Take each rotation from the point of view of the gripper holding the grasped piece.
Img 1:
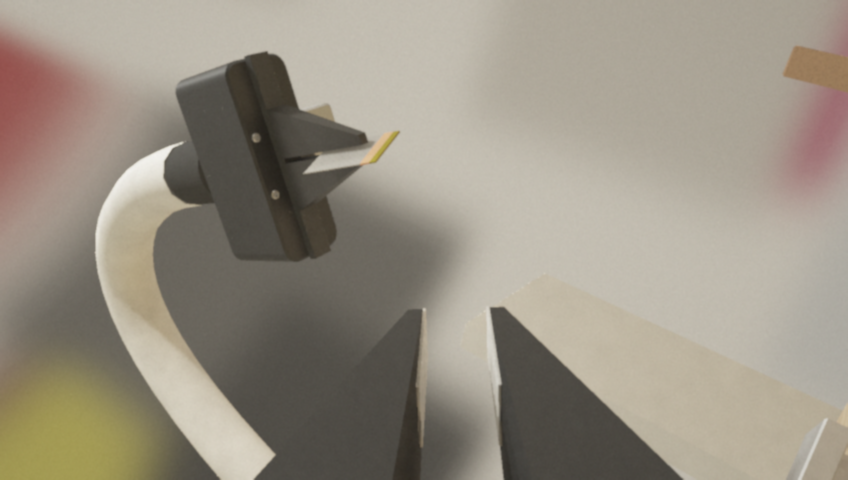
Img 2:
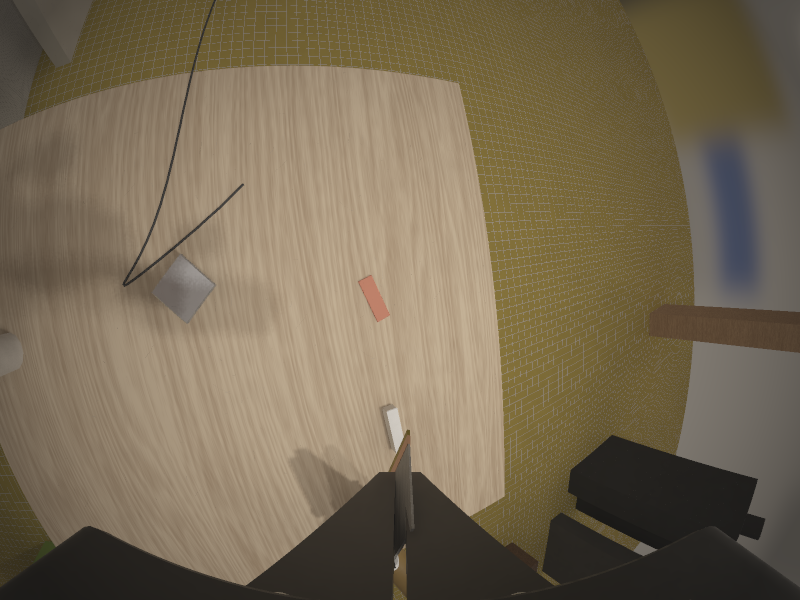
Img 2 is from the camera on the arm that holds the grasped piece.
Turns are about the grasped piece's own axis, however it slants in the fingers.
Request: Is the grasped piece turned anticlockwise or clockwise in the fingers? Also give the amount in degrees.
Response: clockwise, 20°

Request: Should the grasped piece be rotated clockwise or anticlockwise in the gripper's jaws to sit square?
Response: anticlockwise
